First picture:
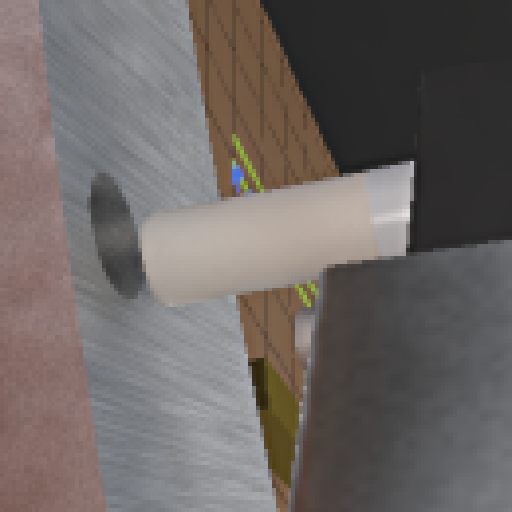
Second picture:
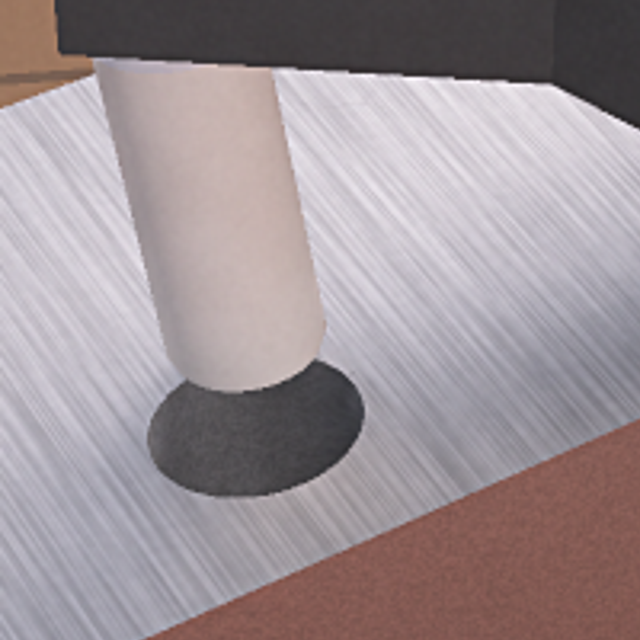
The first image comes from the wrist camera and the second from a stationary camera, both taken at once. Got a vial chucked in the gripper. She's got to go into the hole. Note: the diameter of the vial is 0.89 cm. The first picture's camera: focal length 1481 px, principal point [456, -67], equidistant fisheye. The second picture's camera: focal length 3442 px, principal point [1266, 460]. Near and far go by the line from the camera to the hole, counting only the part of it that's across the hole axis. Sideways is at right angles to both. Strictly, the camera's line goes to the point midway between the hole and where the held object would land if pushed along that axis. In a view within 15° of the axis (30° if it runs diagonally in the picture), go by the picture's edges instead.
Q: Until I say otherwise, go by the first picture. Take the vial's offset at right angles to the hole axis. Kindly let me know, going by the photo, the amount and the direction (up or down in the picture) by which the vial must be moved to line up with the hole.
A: Up, 3.0 mm
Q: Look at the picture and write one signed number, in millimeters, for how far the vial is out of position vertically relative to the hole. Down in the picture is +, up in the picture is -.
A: +3.0 mm
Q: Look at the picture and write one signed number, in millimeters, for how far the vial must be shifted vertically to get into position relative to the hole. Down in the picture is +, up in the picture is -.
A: -3.0 mm
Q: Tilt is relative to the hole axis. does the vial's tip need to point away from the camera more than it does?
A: yes
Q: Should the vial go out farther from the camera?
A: No
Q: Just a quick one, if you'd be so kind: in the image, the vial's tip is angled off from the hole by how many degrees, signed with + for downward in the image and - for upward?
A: -4°
